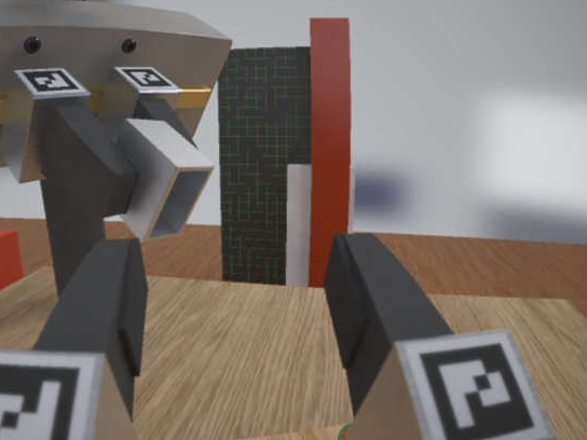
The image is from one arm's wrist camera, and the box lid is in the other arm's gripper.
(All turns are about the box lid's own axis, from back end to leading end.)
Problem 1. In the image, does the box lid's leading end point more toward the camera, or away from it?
Toward
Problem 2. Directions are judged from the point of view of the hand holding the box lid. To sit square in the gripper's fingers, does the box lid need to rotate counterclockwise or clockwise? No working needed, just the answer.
Clockwise
